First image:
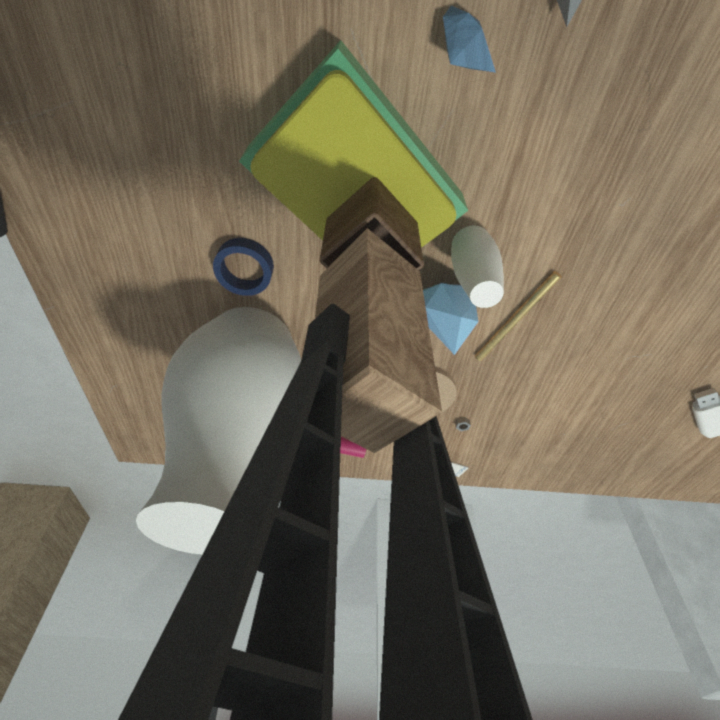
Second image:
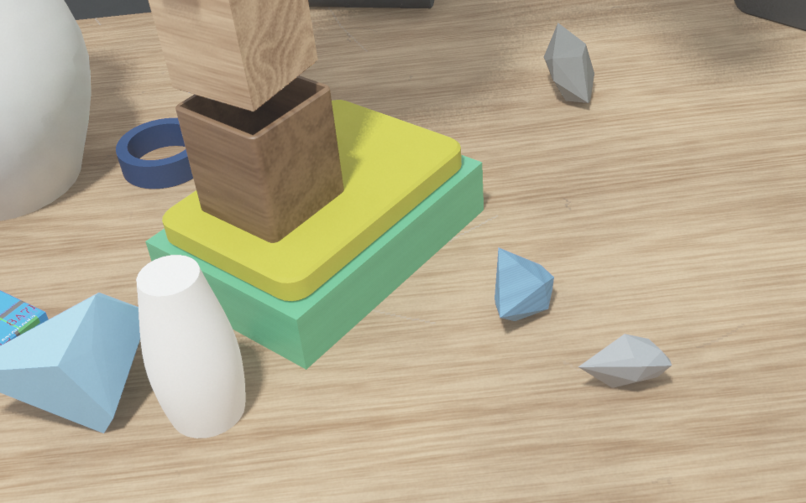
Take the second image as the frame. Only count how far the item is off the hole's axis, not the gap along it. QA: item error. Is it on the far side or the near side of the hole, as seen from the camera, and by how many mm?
Far side, 0.8 mm

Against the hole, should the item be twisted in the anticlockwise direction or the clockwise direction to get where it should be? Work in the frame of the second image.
clockwise

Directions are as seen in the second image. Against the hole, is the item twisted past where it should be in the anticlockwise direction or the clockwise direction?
anticlockwise

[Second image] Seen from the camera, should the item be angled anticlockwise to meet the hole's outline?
No
